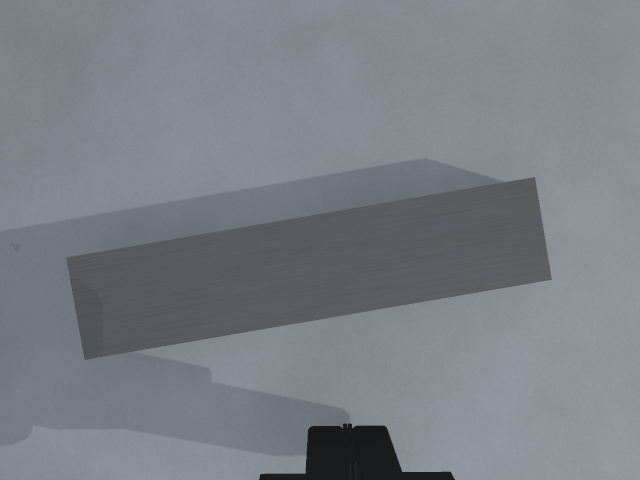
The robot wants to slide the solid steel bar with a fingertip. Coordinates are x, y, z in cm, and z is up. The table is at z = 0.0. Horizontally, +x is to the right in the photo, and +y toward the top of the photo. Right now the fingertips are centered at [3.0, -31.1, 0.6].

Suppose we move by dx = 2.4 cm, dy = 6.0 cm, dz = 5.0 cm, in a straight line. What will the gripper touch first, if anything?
Nothing

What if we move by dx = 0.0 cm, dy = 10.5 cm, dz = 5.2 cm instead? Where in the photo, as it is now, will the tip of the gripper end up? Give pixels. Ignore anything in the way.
[364, 55]
